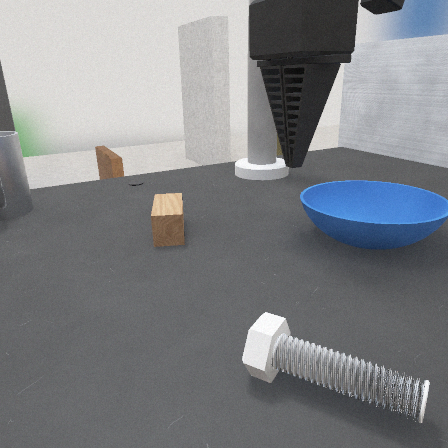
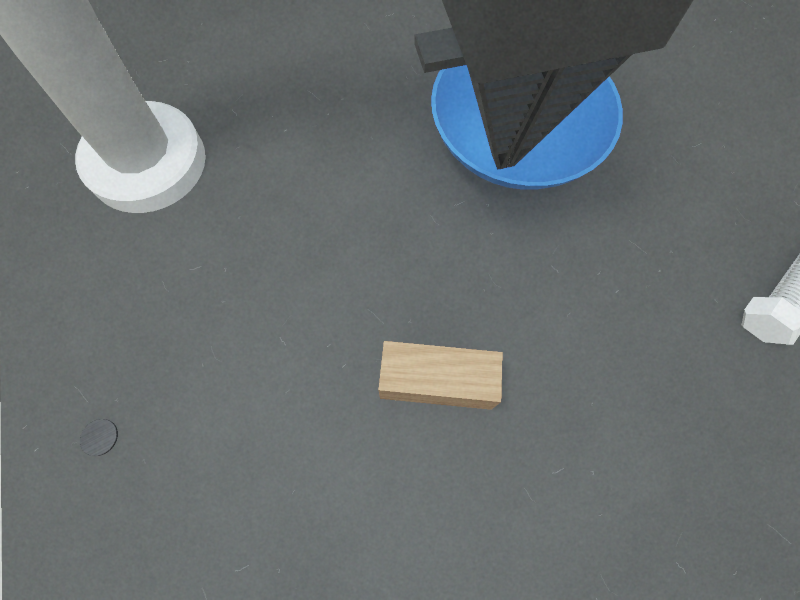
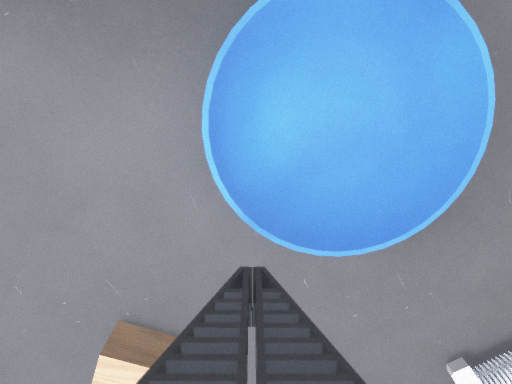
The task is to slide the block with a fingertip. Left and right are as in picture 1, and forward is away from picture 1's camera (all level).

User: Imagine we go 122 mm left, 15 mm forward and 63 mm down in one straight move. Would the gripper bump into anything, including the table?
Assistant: Yes.
